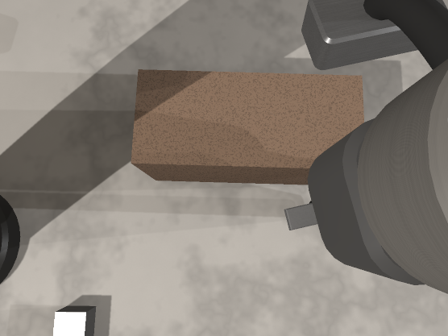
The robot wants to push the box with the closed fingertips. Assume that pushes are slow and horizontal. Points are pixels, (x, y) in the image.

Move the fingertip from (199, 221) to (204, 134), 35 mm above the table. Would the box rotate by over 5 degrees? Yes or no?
Yes

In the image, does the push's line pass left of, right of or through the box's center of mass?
Left of it

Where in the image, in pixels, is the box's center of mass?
(244, 135)

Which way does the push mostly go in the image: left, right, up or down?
up
